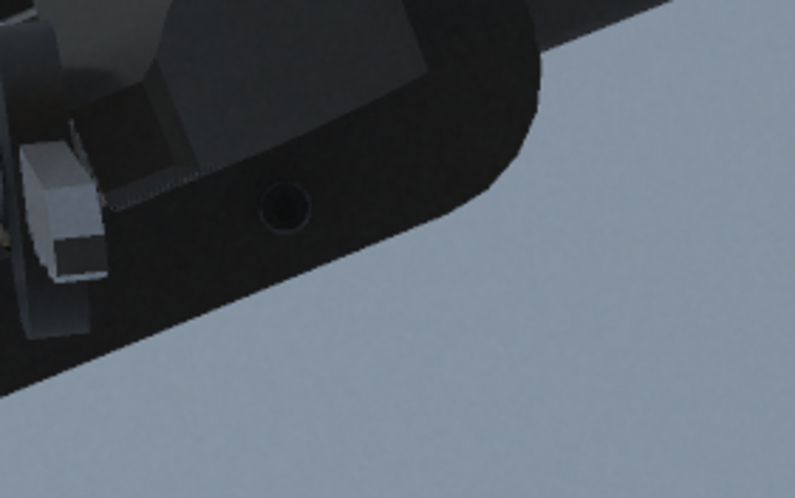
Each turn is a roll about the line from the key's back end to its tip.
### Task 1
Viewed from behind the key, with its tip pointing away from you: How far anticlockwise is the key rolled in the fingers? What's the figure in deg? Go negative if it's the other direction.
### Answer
16
